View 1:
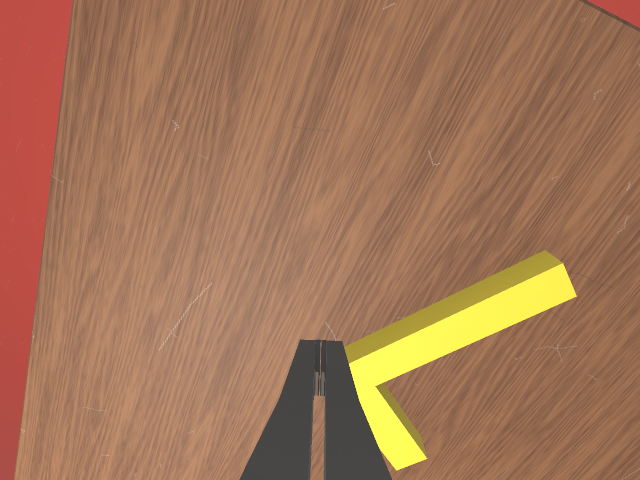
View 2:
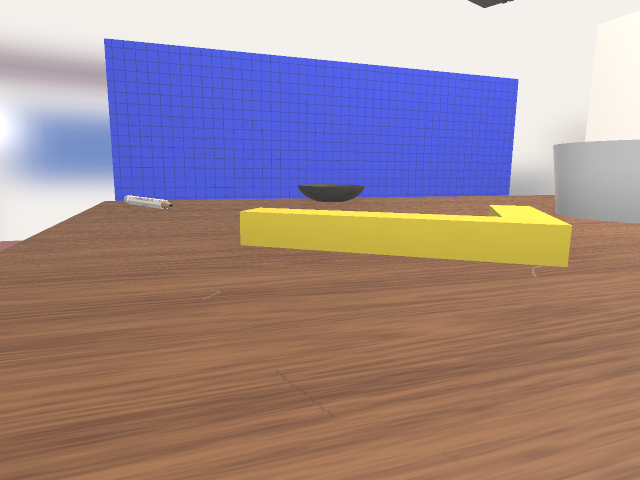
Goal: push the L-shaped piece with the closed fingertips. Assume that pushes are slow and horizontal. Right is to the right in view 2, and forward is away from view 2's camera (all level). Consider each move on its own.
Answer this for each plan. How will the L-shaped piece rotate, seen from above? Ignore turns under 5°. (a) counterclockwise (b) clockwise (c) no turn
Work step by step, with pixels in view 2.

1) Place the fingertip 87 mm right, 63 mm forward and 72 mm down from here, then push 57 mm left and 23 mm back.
Center of mass: [436, 230]
Path: [628, 241] to [519, 250]
Looking along the push, its line passes 50 mm left of the center of mass.
Pushing on the left turns it clockwise.
Answer: b

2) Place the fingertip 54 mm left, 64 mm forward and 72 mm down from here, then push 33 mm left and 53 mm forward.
Center of mass: [436, 230]
Path: [297, 237] to [243, 221]
Looking along the push, its line passes 67 mm left of the center of mass.
Pushing on the left turns it clockwise.
Answer: b
